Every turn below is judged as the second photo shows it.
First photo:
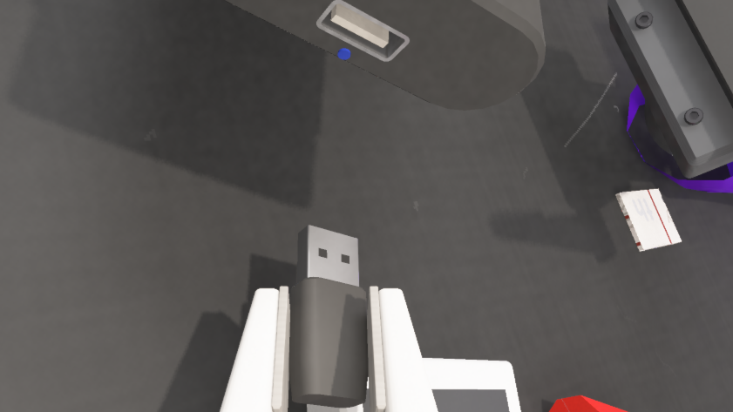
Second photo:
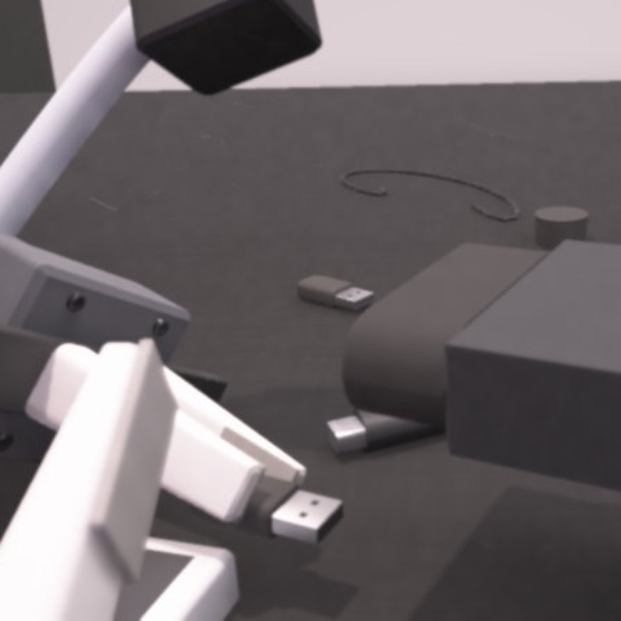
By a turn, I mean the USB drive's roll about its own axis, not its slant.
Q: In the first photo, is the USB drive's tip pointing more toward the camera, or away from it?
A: Away

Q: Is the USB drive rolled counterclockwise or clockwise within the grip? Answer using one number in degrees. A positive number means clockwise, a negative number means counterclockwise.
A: -31

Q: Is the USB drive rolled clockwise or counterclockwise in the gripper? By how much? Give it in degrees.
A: Counterclockwise, 31°
